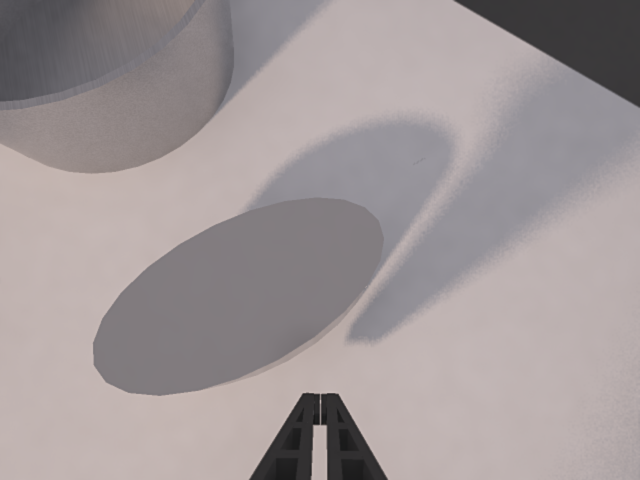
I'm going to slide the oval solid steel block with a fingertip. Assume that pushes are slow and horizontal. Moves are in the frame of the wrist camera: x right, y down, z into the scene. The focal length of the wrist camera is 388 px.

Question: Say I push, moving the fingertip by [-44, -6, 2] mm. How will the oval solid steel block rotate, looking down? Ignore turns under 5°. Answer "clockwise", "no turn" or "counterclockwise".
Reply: clockwise
